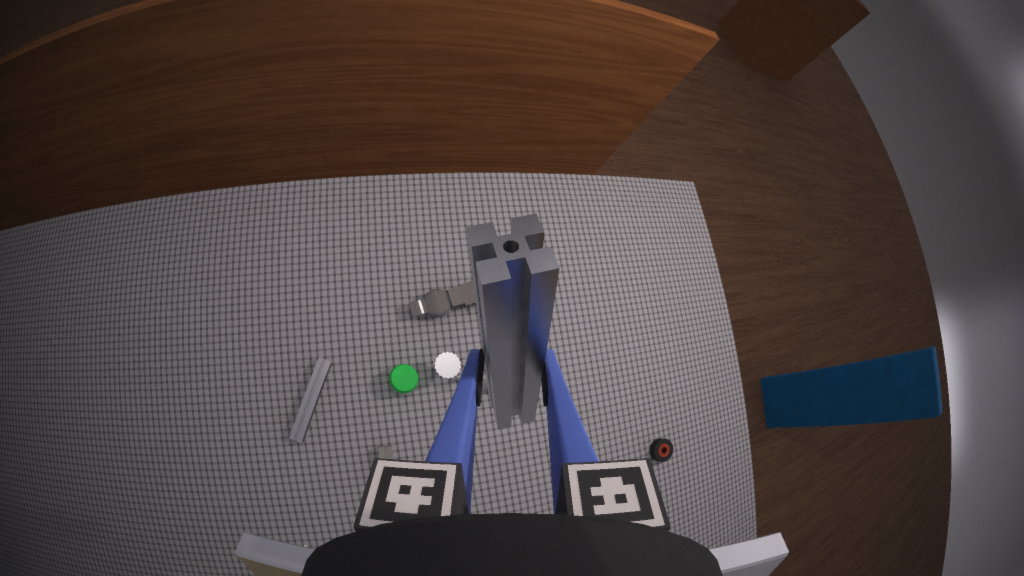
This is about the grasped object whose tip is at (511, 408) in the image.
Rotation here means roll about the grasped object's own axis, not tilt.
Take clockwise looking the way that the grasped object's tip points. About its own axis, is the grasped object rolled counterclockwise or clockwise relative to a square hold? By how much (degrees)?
14.9 deg counterclockwise
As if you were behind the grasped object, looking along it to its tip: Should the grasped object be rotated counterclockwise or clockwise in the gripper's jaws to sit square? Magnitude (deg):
14.9 deg clockwise
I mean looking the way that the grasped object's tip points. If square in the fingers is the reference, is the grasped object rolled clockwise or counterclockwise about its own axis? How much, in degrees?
14.9 deg counterclockwise
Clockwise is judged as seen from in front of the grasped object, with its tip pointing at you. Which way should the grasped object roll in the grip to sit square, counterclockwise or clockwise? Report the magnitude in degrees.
14.9 deg counterclockwise
